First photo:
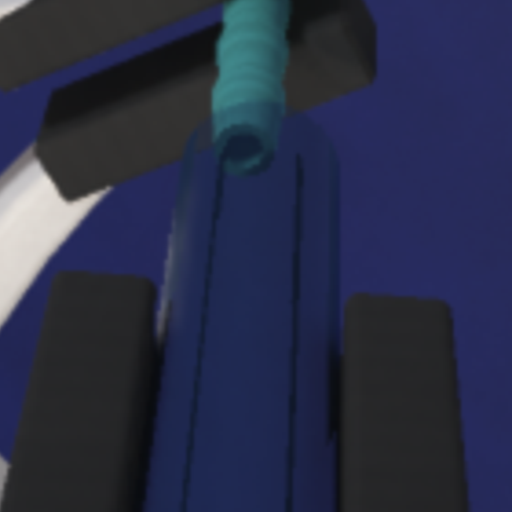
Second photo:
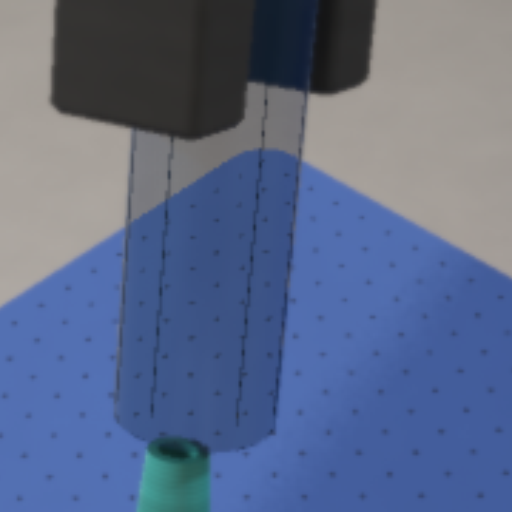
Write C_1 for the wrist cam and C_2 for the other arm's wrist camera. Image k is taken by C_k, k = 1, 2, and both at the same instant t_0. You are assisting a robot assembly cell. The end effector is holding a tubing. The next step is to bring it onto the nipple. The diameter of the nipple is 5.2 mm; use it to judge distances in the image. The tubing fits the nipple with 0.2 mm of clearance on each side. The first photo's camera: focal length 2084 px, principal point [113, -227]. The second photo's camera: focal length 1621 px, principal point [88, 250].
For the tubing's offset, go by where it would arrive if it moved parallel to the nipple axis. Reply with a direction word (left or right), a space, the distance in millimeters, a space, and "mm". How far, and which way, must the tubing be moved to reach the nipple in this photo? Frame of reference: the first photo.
left 1 mm
